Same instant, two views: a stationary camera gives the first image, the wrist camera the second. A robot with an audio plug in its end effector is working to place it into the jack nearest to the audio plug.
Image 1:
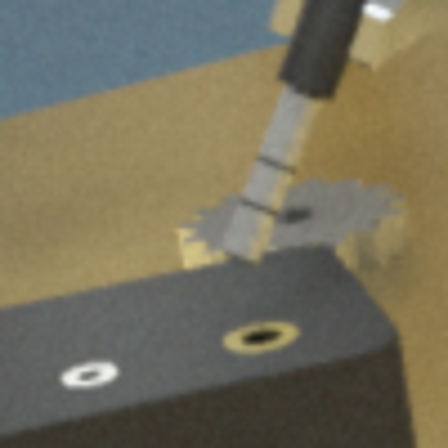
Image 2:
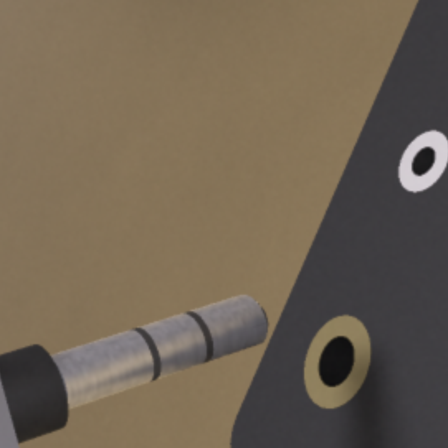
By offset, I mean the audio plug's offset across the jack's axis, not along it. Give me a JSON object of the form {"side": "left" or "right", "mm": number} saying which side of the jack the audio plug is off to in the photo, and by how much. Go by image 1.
{"side": "left", "mm": 1.4}
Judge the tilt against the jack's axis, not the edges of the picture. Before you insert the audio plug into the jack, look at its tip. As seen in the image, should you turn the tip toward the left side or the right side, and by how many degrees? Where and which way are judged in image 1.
The right side, 31 degrees
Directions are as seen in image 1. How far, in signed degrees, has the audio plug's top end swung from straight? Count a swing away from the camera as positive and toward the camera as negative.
+18°
